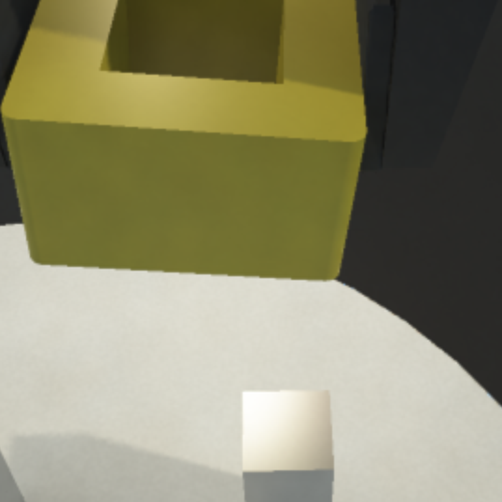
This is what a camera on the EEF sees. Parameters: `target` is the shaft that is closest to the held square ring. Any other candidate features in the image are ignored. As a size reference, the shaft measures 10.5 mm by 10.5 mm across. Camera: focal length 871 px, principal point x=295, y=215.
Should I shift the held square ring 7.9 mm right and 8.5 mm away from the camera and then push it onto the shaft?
Not yet. That move goes the wrong way. Tilt the held square ring's back end 5 degrees left, pivoting on its lower end. Move the held square ring 7.9 mm right and 8.5 mm towards the camera. Then guide it straight on.
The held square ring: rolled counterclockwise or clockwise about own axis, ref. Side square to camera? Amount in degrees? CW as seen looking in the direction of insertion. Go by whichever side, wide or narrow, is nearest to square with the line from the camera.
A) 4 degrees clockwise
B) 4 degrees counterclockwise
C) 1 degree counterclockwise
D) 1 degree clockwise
A
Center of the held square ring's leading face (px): x=197, y=169
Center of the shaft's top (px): x=287, y=429
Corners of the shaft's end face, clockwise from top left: x=243, y=392, x=329, y=390, x=334, y=469, x=242, y=471
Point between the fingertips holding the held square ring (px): x=202, y=110
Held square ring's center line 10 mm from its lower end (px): x=198, y=86
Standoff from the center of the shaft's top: 34.9 mm
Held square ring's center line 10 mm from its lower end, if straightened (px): x=188, y=85
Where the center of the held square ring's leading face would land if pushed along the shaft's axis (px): x=219, y=374
